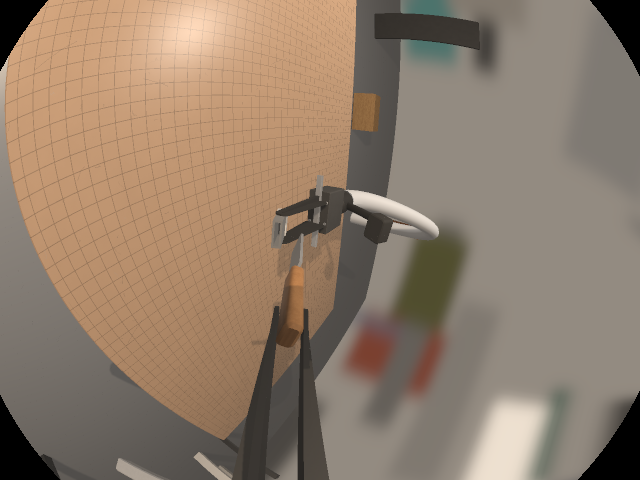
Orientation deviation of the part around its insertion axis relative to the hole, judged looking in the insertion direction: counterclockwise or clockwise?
clockwise
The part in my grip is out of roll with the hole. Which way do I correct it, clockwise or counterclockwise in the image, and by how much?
Counterclockwise, by 19°.
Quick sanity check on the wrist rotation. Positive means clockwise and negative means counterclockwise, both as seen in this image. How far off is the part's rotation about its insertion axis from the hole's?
19°
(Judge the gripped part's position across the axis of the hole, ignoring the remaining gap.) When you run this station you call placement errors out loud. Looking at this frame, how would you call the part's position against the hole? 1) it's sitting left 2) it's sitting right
2
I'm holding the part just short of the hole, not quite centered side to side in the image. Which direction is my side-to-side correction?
Leftward.
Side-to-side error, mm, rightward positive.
23.7 mm
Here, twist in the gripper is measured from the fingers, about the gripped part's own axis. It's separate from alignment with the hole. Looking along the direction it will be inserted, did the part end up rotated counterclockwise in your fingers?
No
